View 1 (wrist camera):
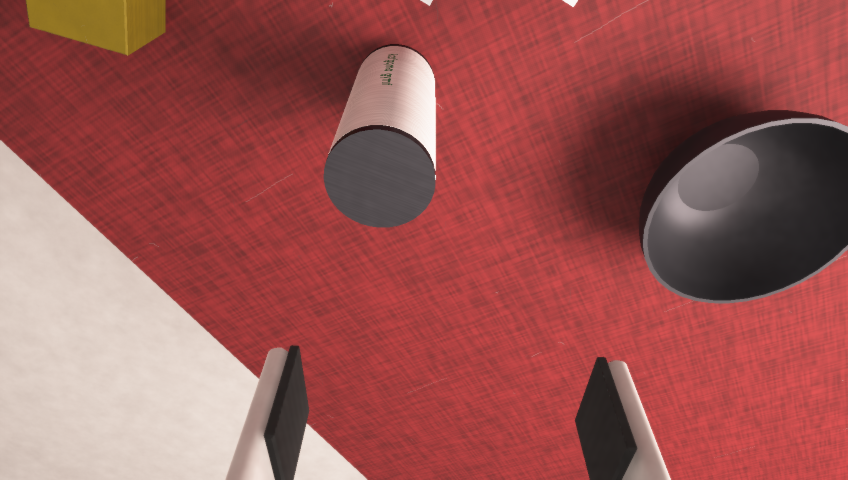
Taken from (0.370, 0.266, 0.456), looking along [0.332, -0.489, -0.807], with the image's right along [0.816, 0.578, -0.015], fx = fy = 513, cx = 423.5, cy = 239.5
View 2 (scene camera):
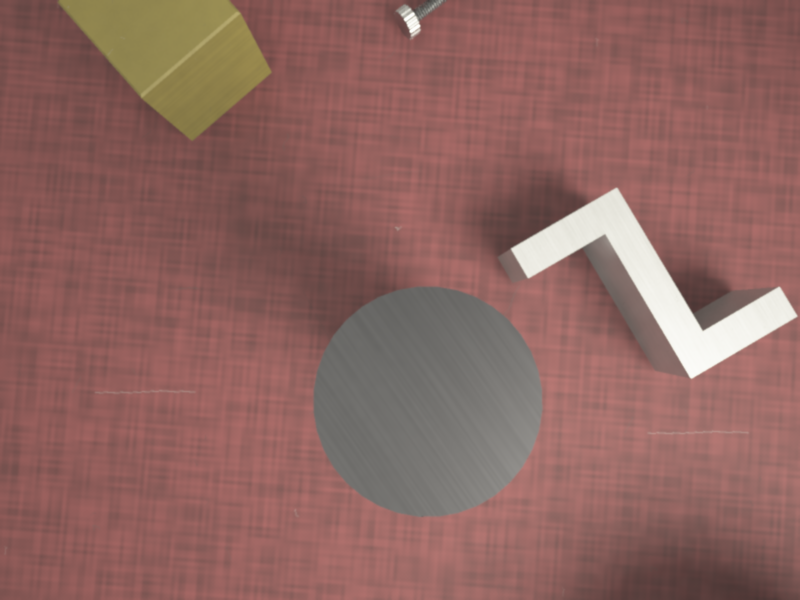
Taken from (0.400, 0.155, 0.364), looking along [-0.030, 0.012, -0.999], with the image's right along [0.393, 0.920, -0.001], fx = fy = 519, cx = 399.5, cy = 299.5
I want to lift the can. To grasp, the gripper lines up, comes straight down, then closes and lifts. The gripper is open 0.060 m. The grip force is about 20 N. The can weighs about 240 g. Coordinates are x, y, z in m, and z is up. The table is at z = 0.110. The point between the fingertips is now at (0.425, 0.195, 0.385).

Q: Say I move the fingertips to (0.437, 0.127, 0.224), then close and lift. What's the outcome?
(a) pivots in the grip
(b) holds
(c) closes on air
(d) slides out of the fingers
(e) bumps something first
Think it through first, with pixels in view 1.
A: Open fingertips: (327, 211) and (438, 215)
Their height above the table: 0.114 m
Way in: clear.
The fingers overlap it by 0.020 m from their tips.
They meet a corner or a slope.
That's too steep for friction to hold.
Answer: d
